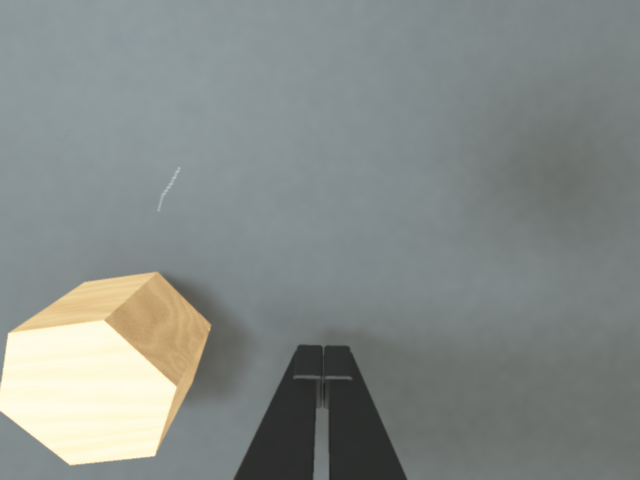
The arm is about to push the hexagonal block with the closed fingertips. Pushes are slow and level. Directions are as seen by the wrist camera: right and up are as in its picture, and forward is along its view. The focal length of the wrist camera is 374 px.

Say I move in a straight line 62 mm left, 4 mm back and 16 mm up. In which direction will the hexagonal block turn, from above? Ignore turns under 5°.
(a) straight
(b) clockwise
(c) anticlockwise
c
